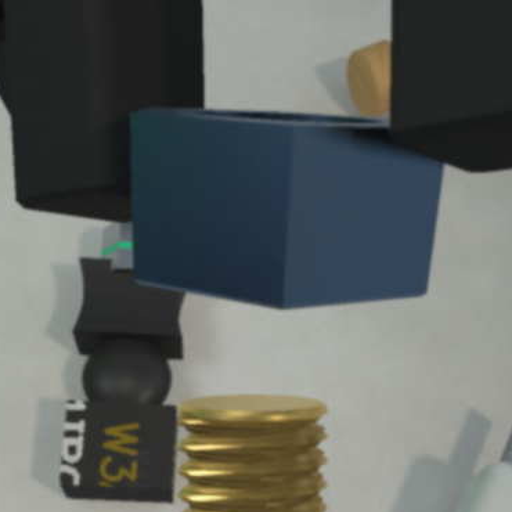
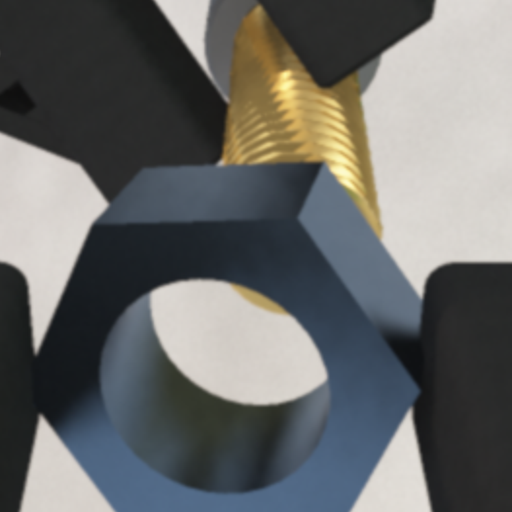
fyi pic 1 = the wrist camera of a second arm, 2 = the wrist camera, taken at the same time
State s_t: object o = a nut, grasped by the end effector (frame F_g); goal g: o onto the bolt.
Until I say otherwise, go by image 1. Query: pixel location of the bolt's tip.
(252, 402)

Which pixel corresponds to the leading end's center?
(278, 273)

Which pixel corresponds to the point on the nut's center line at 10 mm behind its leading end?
(287, 120)

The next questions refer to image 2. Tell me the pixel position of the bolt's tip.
(298, 249)

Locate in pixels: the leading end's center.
(249, 311)

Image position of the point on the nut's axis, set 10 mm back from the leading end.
(213, 388)

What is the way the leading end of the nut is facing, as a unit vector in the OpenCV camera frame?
[0.22, -0.29, 0.93]

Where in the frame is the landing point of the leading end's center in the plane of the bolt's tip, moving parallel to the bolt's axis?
(253, 234)

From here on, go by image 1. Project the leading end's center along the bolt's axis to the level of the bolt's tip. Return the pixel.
(277, 406)

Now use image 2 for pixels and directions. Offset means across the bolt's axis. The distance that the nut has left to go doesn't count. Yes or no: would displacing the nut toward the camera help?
No

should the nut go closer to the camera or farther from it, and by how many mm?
farther from the camera, 1 mm

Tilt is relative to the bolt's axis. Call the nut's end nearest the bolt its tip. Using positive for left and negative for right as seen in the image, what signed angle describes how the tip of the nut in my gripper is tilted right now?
-10°

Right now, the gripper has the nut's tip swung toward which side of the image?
Right

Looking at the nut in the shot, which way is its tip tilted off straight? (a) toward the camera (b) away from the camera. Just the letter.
b

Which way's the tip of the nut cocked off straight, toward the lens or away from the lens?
Away
